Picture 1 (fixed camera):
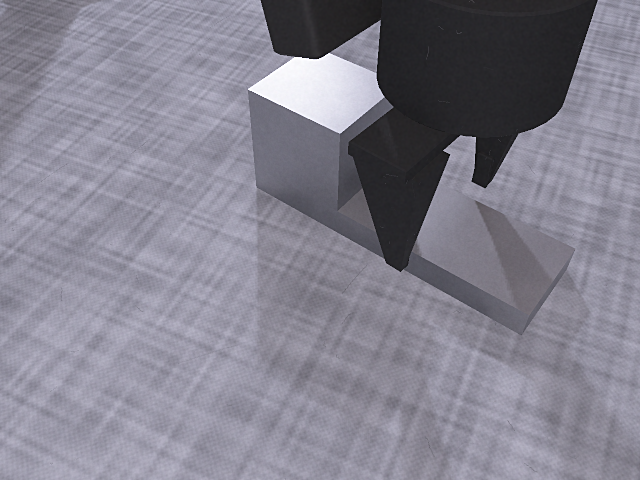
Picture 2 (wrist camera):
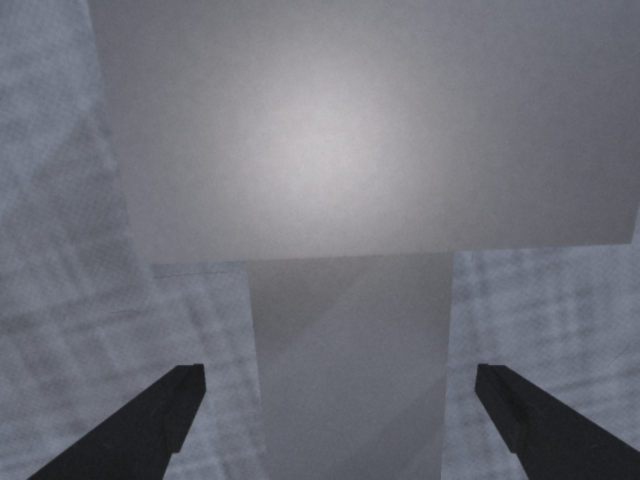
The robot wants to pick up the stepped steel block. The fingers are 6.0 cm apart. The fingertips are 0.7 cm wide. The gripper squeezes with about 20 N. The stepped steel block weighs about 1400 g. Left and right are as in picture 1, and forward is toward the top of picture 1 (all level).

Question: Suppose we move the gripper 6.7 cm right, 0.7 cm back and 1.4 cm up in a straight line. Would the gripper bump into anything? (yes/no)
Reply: no
